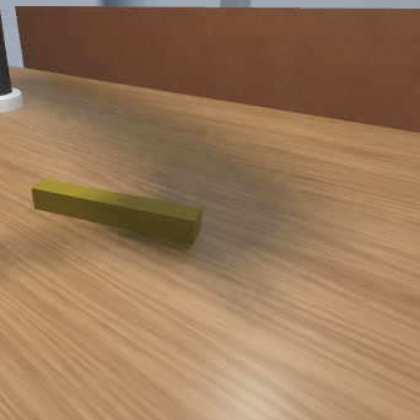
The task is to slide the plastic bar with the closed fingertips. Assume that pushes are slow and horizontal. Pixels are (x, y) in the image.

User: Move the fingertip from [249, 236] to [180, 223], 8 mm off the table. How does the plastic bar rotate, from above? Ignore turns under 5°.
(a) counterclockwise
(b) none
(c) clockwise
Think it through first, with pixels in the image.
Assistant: In the image, it goes mostly left.
The center of mass is at [112, 208].
The push's line passes through the center of mass.
Pushing left, through the center of mass, slides it with almost no turn.
Answer: b
